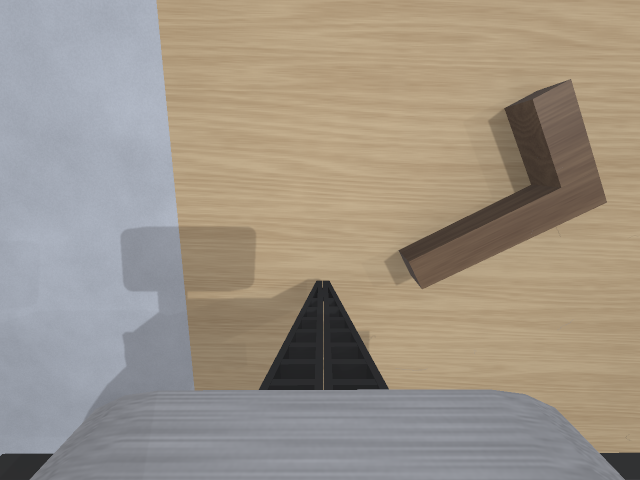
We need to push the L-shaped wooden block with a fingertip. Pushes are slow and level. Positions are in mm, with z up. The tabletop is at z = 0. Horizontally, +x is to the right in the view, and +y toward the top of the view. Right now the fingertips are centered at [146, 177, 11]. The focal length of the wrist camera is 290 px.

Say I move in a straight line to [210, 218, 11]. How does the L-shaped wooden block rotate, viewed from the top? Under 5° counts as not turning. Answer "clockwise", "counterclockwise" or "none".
none

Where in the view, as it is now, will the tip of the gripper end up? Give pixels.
[456, 216]

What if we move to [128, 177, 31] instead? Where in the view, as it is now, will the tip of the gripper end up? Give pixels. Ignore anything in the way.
[283, 312]

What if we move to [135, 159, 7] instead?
[301, 321]
